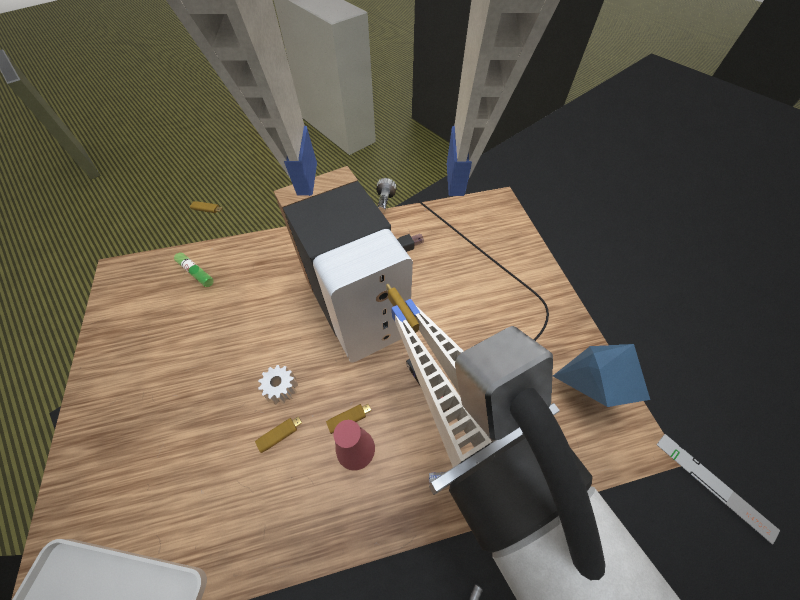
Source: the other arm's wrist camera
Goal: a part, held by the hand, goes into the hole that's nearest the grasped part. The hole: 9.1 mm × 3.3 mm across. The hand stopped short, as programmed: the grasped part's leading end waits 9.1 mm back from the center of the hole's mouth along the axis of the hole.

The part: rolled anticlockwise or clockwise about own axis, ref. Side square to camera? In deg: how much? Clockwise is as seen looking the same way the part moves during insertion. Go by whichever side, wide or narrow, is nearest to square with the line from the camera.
Unclear from this view: probably between 53.0 deg clockwise and 11.0 deg clockwise. A closer look or another angle would help.

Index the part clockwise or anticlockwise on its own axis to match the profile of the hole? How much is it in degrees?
Can't tell exactly from this view: probably between 30.0 deg clockwise and 13.0 deg anticlockwise. A closer look or another angle would help.

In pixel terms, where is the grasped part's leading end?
(387,286)

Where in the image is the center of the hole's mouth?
(382,278)

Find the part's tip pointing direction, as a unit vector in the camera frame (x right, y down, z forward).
[-0.49, -0.73, 0.47]

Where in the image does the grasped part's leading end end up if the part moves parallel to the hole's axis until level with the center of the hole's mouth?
(382,278)

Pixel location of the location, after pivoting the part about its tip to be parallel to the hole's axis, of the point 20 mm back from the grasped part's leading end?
(399,305)
